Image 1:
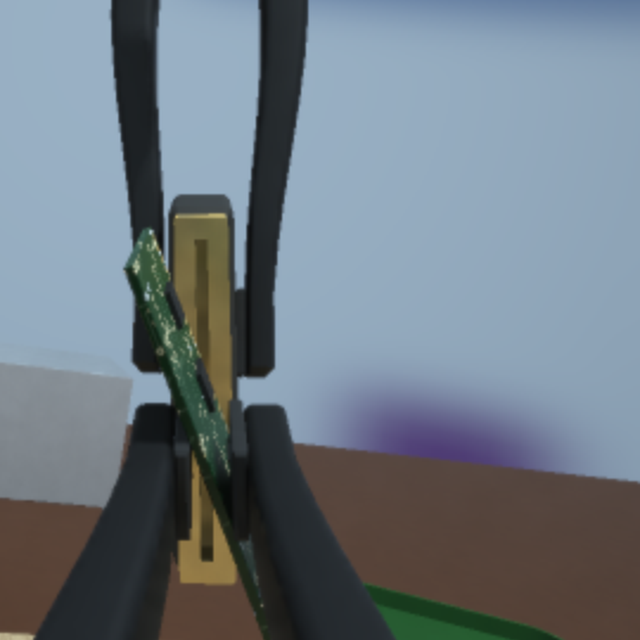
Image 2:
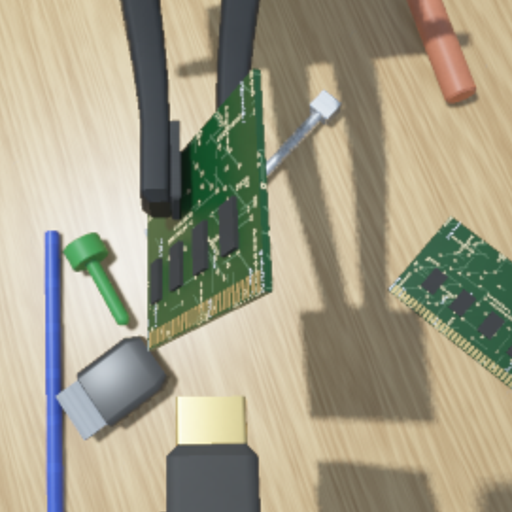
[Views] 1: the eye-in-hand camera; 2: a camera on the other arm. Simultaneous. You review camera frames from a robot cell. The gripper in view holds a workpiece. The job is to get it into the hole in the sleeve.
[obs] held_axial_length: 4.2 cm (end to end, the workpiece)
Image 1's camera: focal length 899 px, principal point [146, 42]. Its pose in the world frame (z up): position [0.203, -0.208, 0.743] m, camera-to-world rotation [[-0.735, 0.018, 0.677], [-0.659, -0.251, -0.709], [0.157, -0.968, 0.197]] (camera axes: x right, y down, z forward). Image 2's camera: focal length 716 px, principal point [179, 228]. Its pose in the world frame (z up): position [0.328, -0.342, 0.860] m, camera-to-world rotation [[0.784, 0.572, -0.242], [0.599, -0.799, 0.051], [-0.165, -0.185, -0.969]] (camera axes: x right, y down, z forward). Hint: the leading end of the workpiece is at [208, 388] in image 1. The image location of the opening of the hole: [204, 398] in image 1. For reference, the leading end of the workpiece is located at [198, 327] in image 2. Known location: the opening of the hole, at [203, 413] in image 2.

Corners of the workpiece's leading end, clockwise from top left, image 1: [145, 234], [153, 231], [274, 547], [265, 550]
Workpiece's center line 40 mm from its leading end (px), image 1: [209, 477]
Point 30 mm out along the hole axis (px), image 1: [204, 455]
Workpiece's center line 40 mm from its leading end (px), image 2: [194, 145]
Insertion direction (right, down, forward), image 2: [0.01, 0.95, -0.32]
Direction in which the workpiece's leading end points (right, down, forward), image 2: [0.01, 0.95, -0.32]
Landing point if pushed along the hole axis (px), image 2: [200, 411]
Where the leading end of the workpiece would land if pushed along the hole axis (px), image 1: [208, 363]
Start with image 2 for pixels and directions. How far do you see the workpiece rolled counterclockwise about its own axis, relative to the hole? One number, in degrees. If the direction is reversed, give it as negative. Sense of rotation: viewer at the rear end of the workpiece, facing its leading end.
+20.4
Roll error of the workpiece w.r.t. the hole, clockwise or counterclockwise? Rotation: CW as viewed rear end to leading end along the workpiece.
Counterclockwise
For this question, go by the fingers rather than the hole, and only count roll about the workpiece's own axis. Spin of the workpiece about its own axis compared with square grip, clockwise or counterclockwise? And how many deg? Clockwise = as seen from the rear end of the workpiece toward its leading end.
Counterclockwise, 20.4 deg
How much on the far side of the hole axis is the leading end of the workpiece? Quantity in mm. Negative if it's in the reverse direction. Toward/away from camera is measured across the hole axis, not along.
-7
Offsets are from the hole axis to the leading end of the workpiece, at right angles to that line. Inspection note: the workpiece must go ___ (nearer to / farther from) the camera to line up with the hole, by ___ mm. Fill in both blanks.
Farther from, 7 mm
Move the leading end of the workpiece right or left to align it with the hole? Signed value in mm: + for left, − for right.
-1
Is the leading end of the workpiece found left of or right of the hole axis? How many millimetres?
Left, 1 mm
